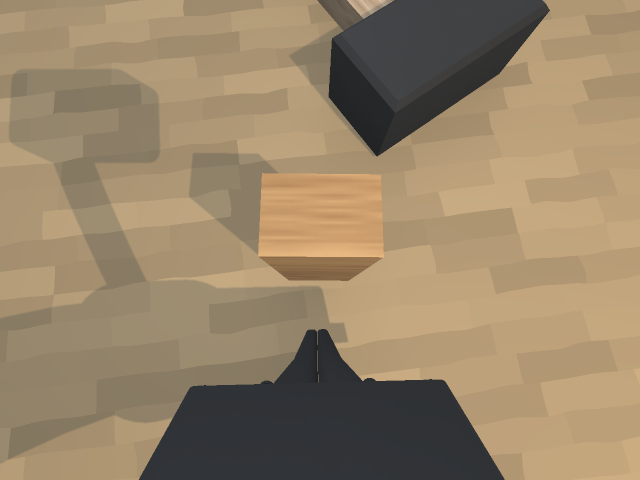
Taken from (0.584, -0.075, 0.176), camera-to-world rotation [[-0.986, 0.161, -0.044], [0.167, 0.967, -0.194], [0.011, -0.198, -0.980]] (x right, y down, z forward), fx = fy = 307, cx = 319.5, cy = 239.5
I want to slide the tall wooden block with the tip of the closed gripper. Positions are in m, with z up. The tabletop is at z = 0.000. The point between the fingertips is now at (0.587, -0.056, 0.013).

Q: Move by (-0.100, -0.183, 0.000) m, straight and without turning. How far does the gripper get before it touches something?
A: About 0.027 m
